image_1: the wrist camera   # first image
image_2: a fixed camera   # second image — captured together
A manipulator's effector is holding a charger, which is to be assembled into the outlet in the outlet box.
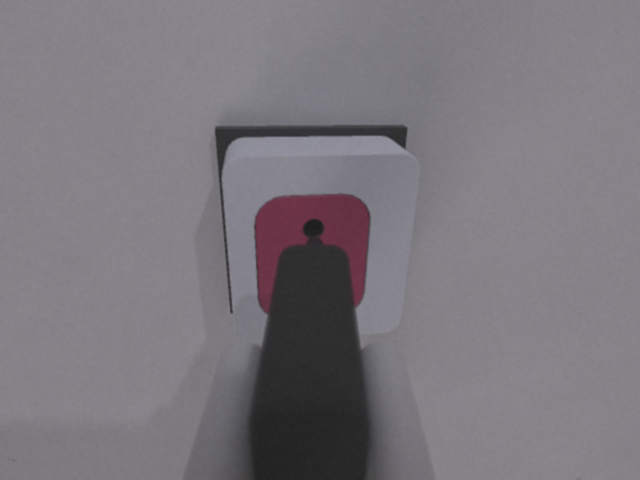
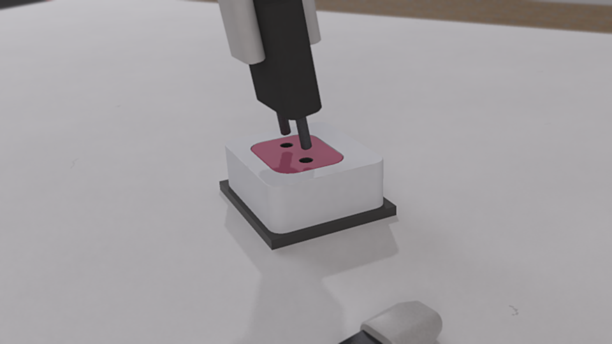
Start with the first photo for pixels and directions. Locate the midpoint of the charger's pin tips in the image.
x=314, y=276
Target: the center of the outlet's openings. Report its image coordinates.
x=312, y=261
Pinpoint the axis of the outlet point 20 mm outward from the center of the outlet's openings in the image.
x=324, y=302
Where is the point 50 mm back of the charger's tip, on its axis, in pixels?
x=311, y=442
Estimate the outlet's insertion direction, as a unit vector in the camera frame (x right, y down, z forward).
[-0.15, -0.43, 0.89]
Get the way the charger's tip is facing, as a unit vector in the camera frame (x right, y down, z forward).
[0.00, -0.43, 0.90]
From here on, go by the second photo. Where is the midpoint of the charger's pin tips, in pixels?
x=296, y=140
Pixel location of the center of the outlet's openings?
x=296, y=152
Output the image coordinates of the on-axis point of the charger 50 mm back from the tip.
x=270, y=18
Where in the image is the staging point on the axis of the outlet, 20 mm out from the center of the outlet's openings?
x=293, y=105
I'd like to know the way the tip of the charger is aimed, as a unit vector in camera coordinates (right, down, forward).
[0.18, 0.87, 0.46]
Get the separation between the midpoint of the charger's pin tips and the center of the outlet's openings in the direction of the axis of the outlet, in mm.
6 mm
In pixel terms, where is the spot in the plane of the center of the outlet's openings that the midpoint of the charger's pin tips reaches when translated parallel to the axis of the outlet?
x=296, y=153
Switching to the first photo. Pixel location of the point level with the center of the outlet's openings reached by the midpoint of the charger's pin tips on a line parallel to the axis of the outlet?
x=311, y=265
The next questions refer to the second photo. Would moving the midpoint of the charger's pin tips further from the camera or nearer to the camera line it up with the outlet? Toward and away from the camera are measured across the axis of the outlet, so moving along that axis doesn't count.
Further
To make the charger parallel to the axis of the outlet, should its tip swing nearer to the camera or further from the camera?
Nearer
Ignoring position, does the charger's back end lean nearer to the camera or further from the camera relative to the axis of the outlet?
Nearer
